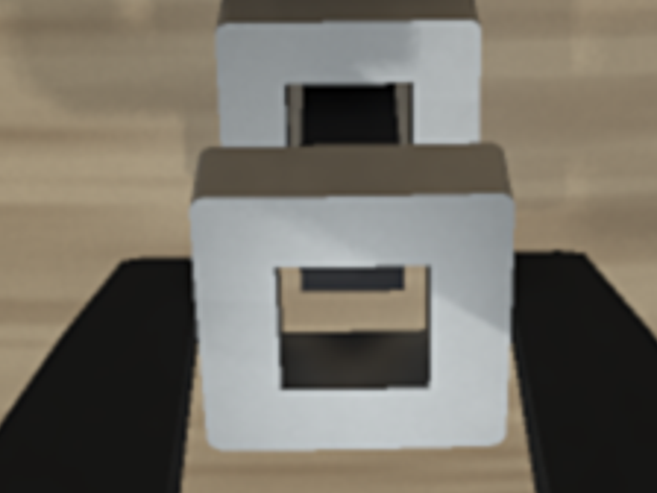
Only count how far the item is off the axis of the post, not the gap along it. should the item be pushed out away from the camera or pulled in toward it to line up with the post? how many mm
pulled in toward the camera, 1 mm
